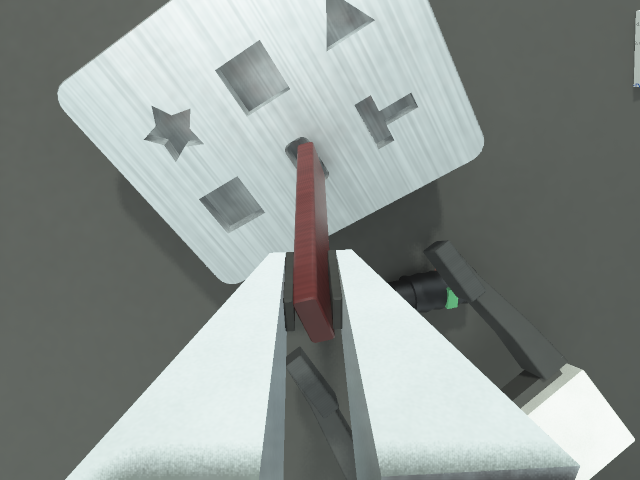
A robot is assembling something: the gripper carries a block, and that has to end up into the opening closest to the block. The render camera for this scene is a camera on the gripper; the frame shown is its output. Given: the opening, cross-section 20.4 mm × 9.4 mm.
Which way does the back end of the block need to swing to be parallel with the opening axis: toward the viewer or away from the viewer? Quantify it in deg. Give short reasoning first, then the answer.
Tip at (311, 161)
50 mm back along its center line: (312, 235)
If it were straight, that would be at (313, 219)
The difference has a component of 16.7 px away from the viewer
At about 2.64 px/mm, that's 16.7 / 2.64 = 6.3 mm
Its back end leans asin(6.3 / 50) = 7° that way, so its tip points toward the viewer
Answer: toward, 7 degrees

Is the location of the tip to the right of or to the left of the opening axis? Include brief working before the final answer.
Tip at (311, 161), opening at (307, 162)
Gap along the axis ≈ 1.3 mm
Pushed straight in, it lands at (311, 160)
Its miss has a component of 4.0 px to the right
Scale that way ≈ 2.35 px/mm
Offset = 4.0 / 2.35 = 1.7 mm
Answer: right

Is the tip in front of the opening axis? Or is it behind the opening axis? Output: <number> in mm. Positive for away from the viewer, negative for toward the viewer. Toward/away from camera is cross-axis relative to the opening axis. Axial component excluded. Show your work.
Tip at (311, 161), opening at (307, 162)
Gap along the axis ≈ 1.3 mm
Pushed straight in, it lands at (311, 160)
Its miss has a component of 2.1 px toward the viewer
Scale that way ≈ 2.22 px/mm
Offset = 2.1 / 2.22 = 0.9 mm
Answer: -0.9

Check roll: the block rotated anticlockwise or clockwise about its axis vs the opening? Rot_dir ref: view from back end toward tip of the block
clockwise

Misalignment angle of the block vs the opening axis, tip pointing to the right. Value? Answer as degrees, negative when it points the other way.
1

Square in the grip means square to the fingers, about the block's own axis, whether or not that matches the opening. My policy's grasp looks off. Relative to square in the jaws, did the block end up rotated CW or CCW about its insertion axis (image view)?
CCW

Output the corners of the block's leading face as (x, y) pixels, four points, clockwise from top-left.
(298, 145), (311, 141), (323, 175), (310, 179)

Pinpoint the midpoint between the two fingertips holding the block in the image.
(311, 264)

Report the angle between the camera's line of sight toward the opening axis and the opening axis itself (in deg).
22 degrees

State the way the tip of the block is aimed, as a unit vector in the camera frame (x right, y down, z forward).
[-0.03, -0.62, 0.78]

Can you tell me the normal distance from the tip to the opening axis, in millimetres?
2.0 mm
